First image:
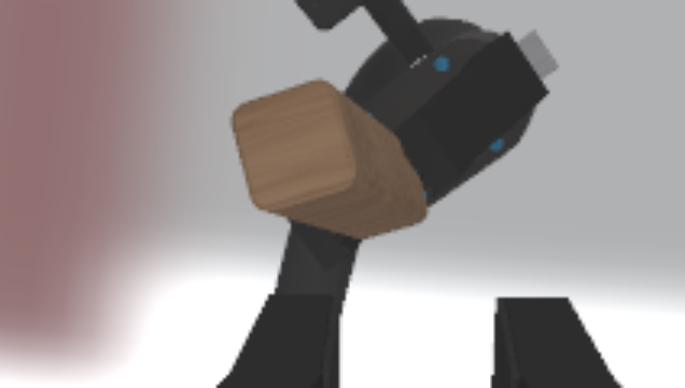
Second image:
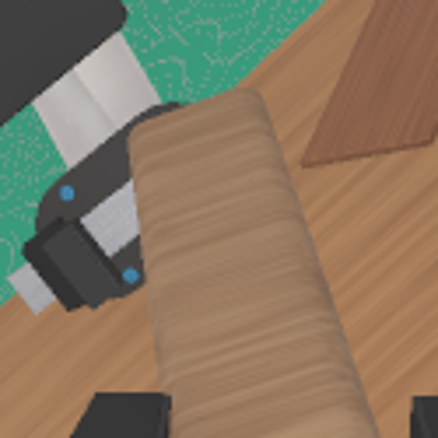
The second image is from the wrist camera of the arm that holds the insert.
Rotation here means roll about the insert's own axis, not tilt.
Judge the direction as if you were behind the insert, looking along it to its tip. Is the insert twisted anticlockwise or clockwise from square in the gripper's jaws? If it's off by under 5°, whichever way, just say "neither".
Anticlockwise
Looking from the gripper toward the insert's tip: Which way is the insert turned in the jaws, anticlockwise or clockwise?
Anticlockwise
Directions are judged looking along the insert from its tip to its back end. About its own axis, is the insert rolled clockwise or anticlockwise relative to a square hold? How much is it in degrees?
17° clockwise
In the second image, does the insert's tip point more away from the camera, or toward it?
Away
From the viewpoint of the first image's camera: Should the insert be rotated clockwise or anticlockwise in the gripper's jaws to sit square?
Anticlockwise
